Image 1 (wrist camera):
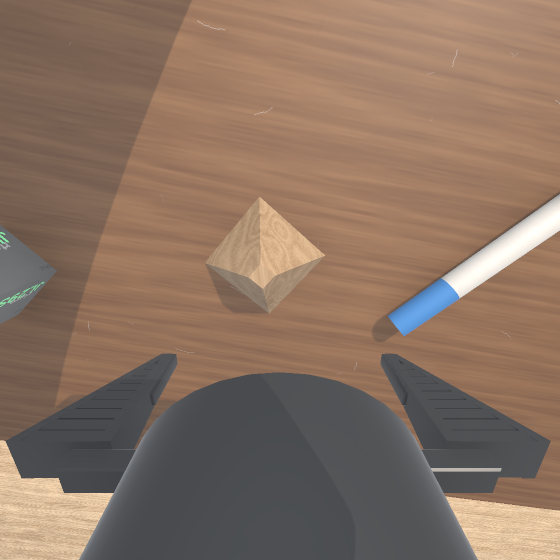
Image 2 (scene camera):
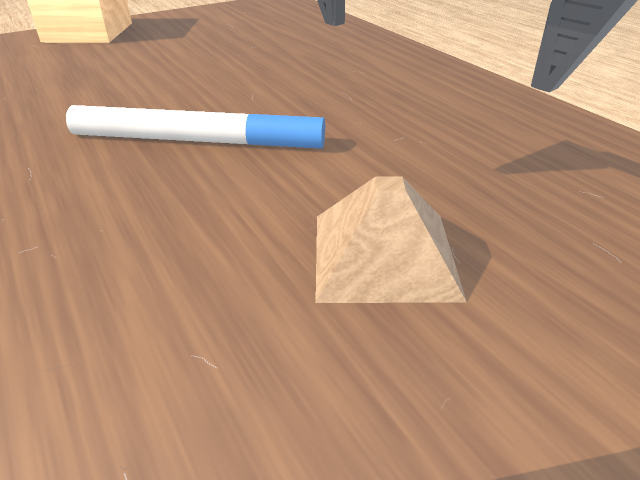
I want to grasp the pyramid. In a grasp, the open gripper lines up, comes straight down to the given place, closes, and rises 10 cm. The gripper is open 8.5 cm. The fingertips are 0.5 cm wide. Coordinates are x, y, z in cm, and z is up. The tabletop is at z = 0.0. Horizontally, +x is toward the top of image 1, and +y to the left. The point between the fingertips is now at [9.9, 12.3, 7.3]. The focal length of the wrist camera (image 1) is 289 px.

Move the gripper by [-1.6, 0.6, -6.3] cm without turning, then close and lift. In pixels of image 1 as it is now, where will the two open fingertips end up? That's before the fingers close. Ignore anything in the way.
[203, 321] and [335, 321]

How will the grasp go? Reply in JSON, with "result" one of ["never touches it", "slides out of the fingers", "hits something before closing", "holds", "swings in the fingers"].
{"result": "never touches it"}

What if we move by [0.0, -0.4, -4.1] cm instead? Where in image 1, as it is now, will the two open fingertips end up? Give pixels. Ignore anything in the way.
[208, 313] and [362, 314]

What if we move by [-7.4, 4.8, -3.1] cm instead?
[130, 431] and [270, 431]

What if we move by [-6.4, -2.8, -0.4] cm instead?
[251, 460] and [419, 460]

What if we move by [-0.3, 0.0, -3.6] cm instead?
[200, 323] and [358, 323]

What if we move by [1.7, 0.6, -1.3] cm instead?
[168, 308] and [361, 308]

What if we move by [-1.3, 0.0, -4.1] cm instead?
[203, 335] and [354, 335]

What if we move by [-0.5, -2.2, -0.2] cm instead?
[231, 366] and [429, 366]
